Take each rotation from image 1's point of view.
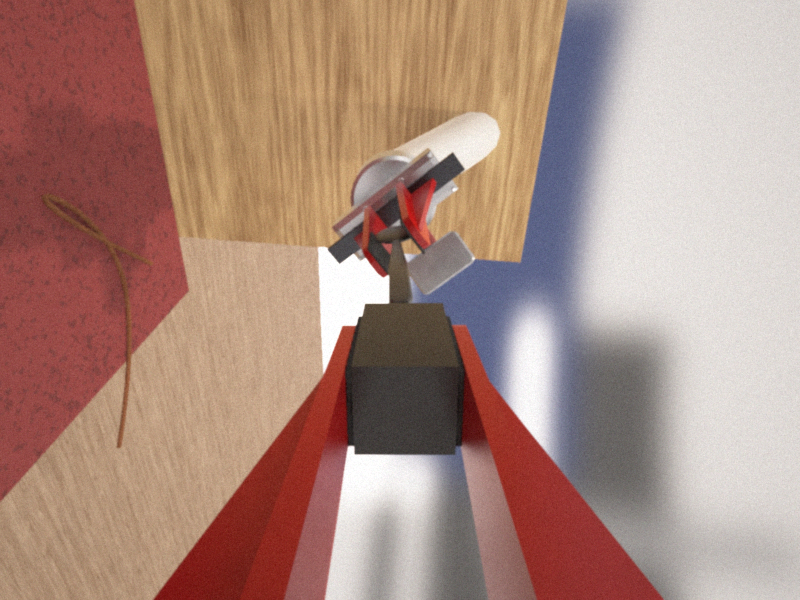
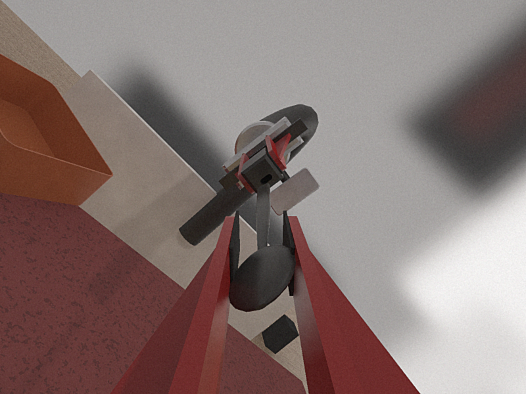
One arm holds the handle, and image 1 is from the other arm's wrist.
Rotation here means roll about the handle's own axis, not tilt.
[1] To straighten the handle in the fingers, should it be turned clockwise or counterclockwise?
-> counterclockwise

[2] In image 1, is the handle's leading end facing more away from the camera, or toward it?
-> toward
